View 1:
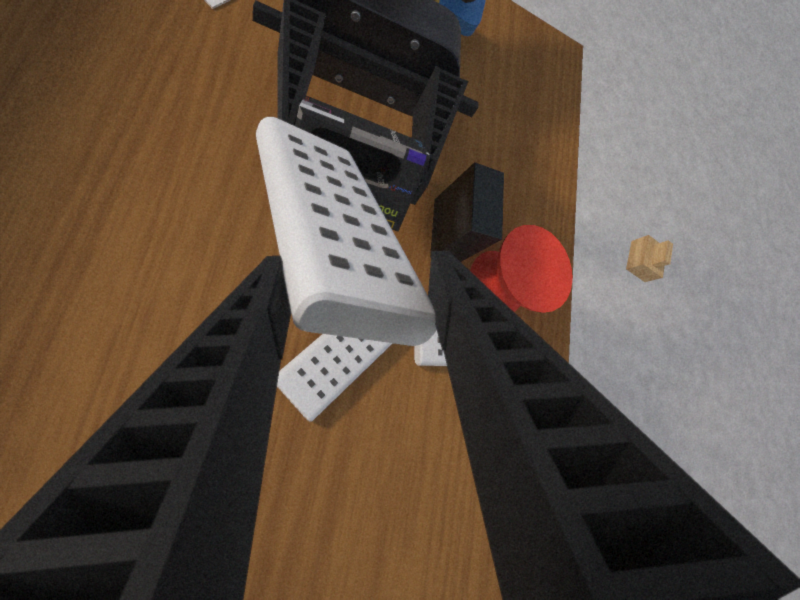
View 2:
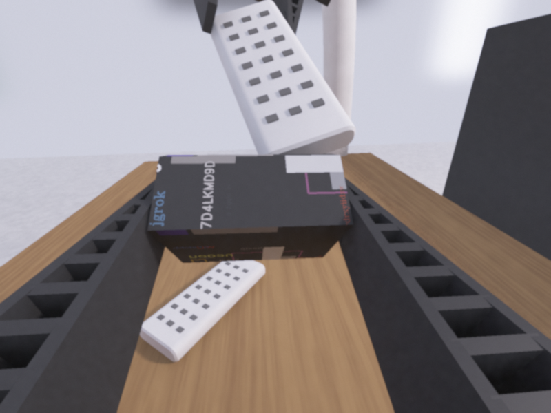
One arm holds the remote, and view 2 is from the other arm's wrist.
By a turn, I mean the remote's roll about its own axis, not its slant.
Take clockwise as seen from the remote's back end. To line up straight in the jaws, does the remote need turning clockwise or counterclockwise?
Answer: counterclockwise
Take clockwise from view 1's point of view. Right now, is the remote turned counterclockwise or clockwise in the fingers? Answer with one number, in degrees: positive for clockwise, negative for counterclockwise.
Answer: 30
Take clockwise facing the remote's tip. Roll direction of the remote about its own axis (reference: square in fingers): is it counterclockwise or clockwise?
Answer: counterclockwise
